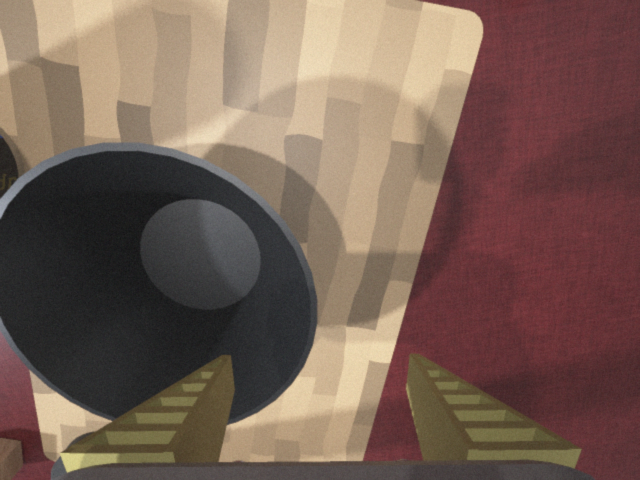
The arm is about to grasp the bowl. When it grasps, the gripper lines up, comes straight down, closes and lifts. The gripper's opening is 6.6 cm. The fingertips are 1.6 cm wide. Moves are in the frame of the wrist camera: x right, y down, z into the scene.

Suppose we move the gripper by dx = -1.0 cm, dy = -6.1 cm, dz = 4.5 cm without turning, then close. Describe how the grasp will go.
It swings in the fingers, since they grip too far from its center of mass.

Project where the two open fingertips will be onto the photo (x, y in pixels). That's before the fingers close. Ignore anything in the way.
(236, 217) and (364, 216)

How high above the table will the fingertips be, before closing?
5.9 cm

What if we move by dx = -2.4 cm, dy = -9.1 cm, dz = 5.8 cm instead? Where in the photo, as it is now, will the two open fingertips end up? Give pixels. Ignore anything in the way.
(216, 165) and (335, 164)

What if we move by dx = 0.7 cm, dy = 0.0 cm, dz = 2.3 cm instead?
(261, 351) and (408, 350)

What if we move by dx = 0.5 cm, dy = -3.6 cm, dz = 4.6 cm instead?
(265, 268) and (393, 267)

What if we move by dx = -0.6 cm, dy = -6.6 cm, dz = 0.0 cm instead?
(217, 197) and (392, 196)

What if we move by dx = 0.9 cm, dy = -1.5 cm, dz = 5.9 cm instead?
(277, 302) and (396, 301)

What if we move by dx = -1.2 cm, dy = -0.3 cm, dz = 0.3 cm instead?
(203, 362) and (374, 361)

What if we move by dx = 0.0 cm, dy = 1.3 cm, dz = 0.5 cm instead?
(235, 400) and (404, 399)

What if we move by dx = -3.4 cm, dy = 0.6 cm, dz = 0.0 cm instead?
(142, 388) and (317, 386)
